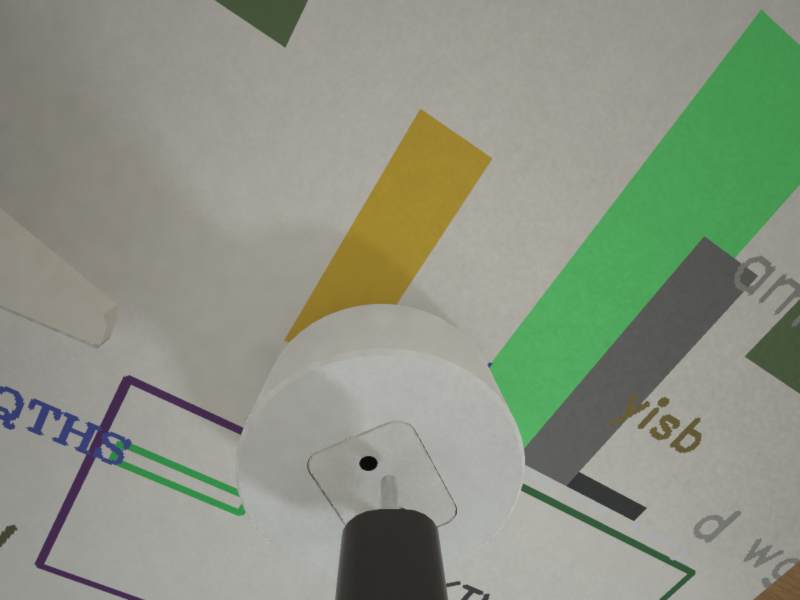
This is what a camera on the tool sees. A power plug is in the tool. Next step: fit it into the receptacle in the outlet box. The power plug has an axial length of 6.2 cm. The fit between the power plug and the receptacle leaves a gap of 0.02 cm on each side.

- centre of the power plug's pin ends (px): (389, 510)
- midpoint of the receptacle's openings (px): (384, 489)
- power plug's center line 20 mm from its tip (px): (390, 585)
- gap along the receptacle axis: 4.4 mm
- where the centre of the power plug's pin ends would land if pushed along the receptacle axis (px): (388, 497)

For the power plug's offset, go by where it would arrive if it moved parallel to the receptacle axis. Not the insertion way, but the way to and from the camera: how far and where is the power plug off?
2.6 mm too far from the camera

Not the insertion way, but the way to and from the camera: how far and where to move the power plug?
2.6 mm closer to the camera

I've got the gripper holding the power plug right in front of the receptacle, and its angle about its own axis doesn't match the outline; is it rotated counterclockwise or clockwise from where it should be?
It's rotated 25° clockwise from where it should be.

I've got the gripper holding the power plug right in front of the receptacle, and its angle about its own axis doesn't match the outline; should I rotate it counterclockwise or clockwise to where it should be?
Rotate it 25° counterclockwise.

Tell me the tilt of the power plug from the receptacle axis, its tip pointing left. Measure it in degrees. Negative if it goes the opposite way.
0

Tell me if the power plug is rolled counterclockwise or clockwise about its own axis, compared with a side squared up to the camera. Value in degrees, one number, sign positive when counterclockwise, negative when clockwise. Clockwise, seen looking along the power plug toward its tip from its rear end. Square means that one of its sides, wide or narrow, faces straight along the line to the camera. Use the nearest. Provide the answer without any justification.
-1
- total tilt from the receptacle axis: 0 deg
